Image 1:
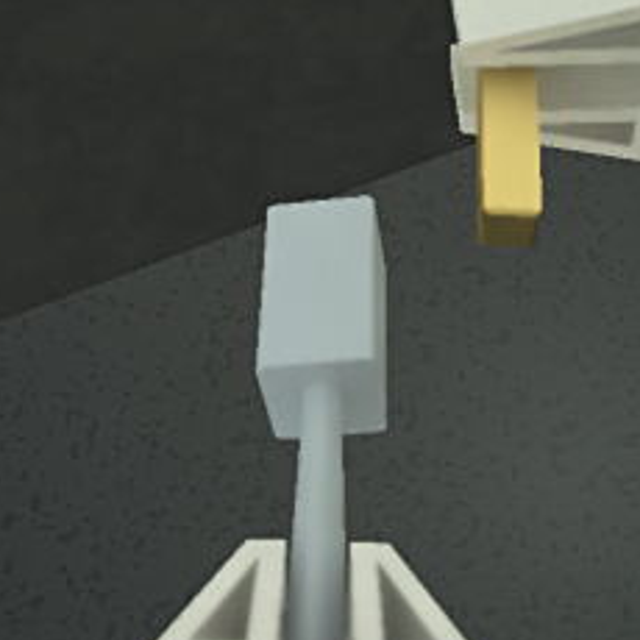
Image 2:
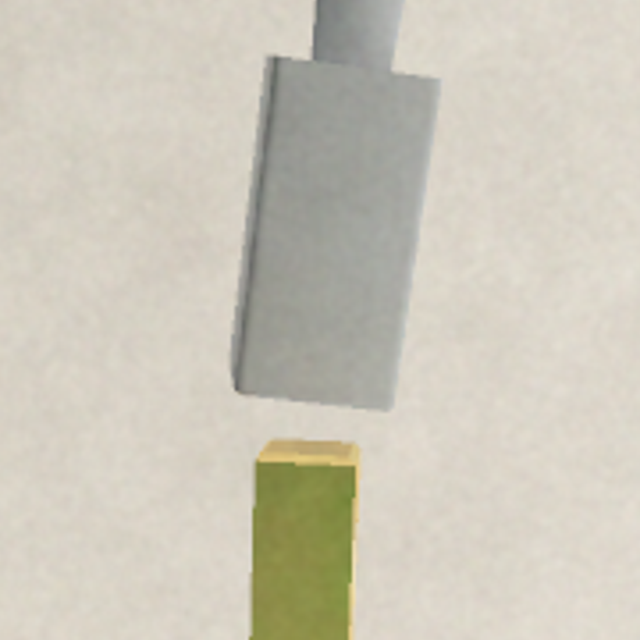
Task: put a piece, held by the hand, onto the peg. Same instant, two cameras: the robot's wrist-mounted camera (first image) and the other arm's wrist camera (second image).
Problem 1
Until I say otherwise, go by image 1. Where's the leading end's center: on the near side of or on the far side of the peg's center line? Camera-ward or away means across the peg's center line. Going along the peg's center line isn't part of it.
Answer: far side
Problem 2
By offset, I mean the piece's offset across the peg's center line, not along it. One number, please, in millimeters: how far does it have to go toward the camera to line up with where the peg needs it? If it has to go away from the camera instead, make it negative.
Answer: +0.6 mm
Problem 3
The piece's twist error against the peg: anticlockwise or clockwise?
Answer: The twist error is anticlockwise.
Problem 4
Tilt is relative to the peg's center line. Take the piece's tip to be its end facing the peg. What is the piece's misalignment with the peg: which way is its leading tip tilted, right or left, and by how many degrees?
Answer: Left, 2.4 degrees
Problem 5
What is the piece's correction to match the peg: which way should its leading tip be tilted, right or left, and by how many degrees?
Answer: Right, 2.4 degrees
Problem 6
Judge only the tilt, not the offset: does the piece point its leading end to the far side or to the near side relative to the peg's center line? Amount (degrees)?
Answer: 5.6° to the far side
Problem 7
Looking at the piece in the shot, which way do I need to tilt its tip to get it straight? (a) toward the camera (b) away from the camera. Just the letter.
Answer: a
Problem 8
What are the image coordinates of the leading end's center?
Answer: (327, 237)
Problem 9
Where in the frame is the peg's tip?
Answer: (509, 230)
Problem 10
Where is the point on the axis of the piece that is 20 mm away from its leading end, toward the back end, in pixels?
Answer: (323, 377)
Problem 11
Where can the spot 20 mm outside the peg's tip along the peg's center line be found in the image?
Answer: (512, 383)
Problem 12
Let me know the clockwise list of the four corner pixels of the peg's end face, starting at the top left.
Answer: (487, 213), (536, 215), (529, 247), (482, 244)
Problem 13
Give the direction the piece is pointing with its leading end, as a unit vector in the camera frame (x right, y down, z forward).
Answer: [0.03, -0.77, 0.63]
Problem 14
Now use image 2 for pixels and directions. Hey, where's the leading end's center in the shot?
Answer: (308, 388)
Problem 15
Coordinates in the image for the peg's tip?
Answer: (309, 447)
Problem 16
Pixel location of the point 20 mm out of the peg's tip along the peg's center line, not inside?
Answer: (321, 115)
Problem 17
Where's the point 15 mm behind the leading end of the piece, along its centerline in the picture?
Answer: (335, 181)
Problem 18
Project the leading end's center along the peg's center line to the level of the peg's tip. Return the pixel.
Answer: (307, 401)
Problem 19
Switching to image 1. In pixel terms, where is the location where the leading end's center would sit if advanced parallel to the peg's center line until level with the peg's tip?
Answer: (328, 231)
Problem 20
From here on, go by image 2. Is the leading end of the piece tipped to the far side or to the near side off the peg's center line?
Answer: far side
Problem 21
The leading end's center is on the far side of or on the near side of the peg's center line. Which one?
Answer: far side
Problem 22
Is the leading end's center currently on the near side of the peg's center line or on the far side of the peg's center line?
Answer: far side
